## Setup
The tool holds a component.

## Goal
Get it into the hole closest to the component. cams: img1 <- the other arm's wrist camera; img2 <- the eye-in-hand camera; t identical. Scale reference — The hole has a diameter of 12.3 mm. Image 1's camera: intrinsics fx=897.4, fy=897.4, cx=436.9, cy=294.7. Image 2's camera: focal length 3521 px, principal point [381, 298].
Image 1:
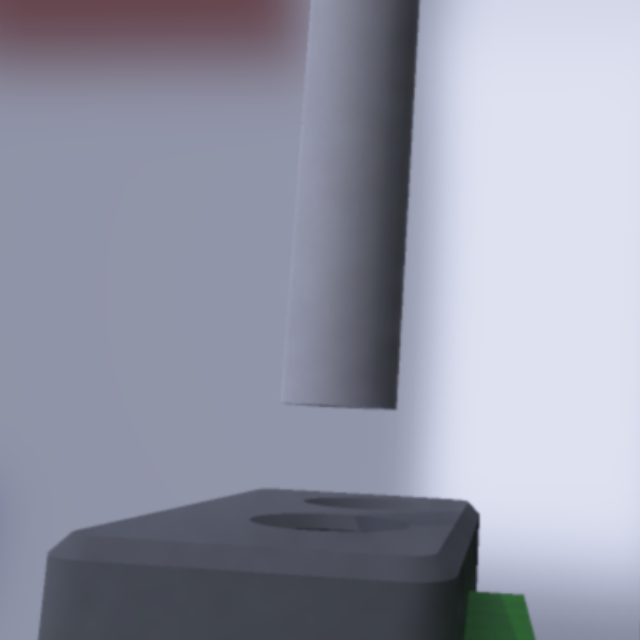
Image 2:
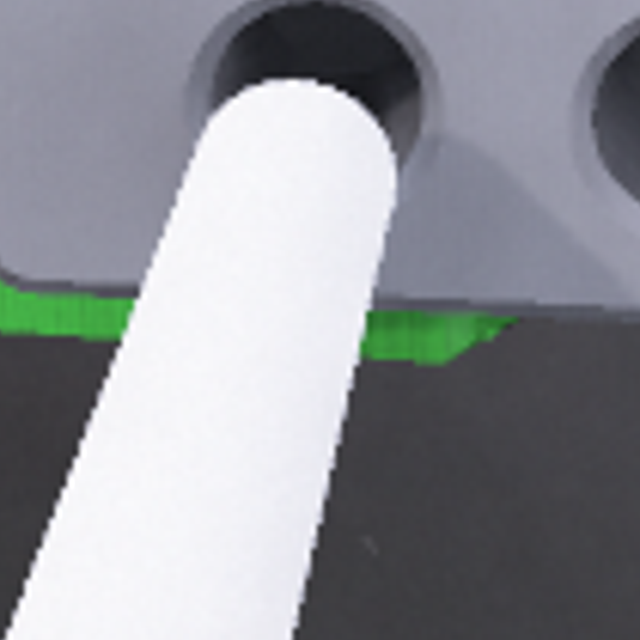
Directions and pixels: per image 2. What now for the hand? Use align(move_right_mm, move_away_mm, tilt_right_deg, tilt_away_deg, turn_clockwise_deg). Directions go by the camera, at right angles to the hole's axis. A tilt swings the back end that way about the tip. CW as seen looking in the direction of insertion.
align(0.0, 0.0, 0, 0, 0)
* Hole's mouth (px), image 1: [331, 521]
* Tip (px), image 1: [339, 406]
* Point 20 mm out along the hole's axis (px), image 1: [345, 307]
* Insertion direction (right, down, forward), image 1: [-0.05, 0.99, -0.15]
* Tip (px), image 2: [295, 175]
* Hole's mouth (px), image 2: [314, 111]
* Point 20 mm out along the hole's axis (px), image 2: [275, 238]
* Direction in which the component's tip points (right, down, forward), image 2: [0.08, -0.38, 0.92]
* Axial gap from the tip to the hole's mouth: 10.6 mm
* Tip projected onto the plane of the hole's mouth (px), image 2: [315, 111]
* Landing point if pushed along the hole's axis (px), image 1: [331, 521]
